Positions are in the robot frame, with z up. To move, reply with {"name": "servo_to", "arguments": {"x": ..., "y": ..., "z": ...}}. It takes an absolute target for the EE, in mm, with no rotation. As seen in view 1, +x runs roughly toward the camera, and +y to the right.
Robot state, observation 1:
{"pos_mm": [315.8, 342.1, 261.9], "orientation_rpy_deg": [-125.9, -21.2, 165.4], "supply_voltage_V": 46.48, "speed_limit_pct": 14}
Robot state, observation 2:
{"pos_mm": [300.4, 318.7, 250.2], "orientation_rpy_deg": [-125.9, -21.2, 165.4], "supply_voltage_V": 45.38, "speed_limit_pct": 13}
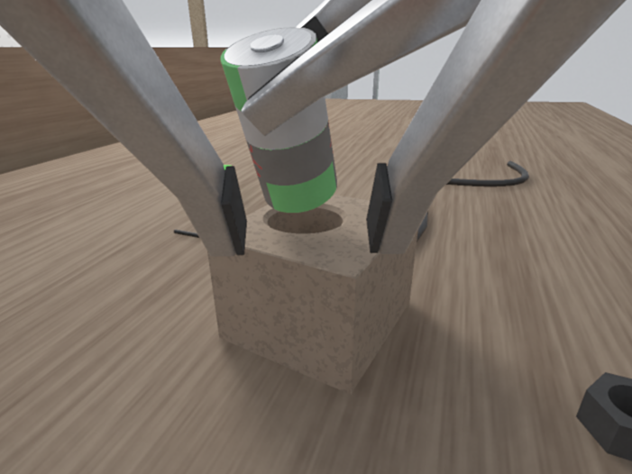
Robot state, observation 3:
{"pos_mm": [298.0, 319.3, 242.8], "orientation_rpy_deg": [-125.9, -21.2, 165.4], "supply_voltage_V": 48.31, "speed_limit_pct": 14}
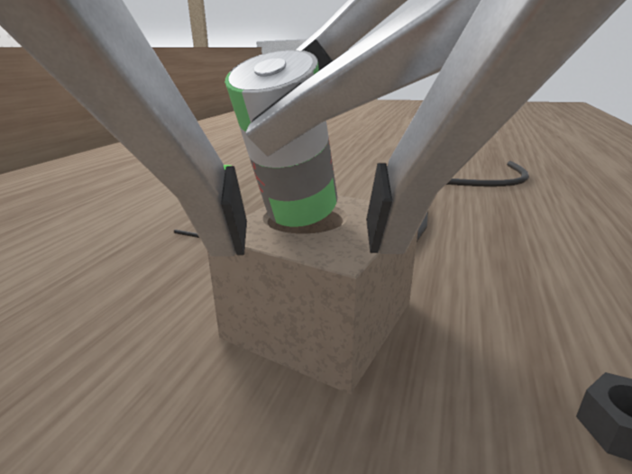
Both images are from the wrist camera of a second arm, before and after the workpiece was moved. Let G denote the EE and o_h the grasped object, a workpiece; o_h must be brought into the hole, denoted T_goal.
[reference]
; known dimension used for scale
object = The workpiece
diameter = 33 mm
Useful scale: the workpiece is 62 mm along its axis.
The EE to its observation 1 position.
{"name": "servo_to", "arguments": {"x": 315.8, "y": 342.1, "z": 261.9}}
